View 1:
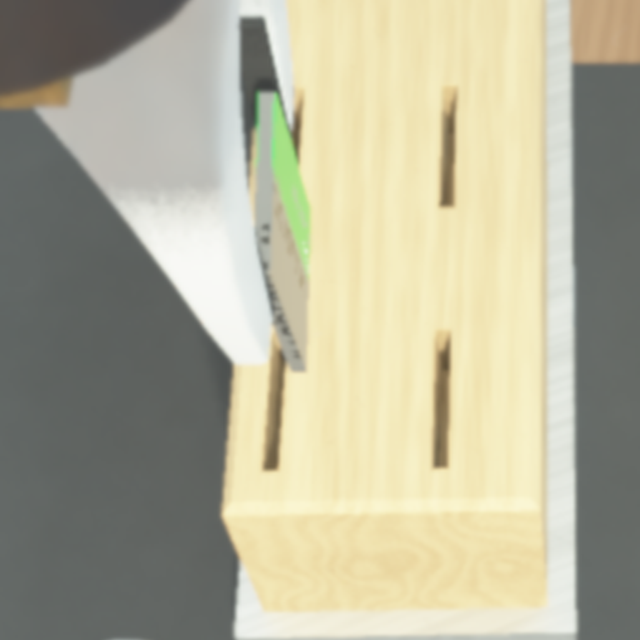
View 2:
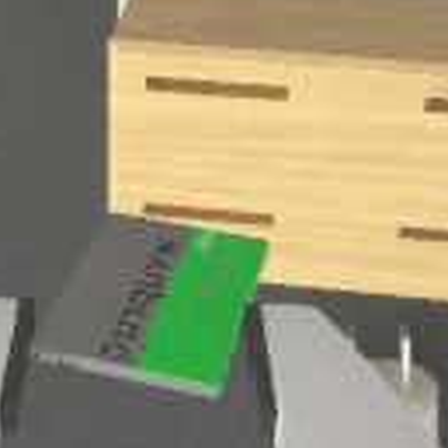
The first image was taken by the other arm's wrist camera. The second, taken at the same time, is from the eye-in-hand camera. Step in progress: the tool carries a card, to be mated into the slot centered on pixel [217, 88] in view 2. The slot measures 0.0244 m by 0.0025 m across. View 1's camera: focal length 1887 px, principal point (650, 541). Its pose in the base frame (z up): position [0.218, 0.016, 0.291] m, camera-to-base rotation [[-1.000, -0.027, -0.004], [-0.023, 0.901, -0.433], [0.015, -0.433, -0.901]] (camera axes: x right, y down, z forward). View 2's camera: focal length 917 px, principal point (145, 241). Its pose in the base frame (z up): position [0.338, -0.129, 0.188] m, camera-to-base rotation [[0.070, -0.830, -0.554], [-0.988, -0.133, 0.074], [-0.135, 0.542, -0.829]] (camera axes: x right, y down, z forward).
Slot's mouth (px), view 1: (275, 399)
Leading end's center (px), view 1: (301, 291)
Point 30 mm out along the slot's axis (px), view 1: (239, 289)
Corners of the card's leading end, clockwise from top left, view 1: (296, 210), (311, 210), (307, 373), (291, 373)
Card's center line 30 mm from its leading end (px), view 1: (266, 188)
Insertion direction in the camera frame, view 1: [-0.02, 0.43, 0.90]
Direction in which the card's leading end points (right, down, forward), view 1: [-0.04, 0.28, 0.96]
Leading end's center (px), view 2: (189, 230)
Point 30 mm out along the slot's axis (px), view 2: (202, 174)
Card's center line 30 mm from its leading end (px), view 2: (125, 361)
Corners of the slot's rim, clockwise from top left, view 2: (146, 76), (289, 87), (288, 101), (145, 90)
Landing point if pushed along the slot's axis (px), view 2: (206, 135)
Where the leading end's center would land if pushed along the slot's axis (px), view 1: (333, 406)
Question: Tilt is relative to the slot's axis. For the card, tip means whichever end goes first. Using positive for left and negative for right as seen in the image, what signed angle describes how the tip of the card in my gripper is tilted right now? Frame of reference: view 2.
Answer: -9°
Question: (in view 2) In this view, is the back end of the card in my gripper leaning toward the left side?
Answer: Yes
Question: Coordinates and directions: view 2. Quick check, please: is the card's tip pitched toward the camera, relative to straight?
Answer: Yes
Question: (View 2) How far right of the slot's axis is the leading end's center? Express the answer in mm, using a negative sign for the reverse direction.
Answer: -0.5
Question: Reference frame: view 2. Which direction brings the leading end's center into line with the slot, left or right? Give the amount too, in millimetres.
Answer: Right, 0.5 mm
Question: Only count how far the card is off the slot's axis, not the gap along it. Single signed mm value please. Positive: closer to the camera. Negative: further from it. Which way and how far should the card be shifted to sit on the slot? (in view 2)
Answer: 8.9
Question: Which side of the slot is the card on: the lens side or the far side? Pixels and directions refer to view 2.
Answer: the far side
